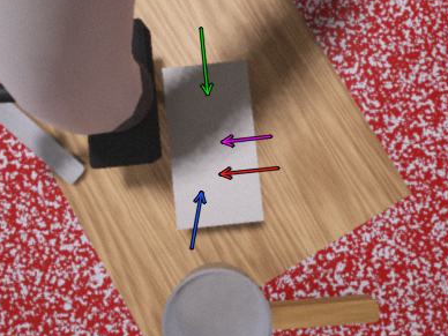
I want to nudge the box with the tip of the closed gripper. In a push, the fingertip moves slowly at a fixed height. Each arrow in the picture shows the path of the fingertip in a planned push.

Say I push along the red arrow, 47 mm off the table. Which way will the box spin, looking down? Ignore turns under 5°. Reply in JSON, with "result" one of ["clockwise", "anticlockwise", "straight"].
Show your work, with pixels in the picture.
The push goes from (278, 168) to (220, 174).
In the picture, it goes mostly left.
The center of mass is at (213, 141).
The push's line passes below the center of mass.
Pushing left, below the center of mass, turns it clockwise.
Answer: {"result": "clockwise"}
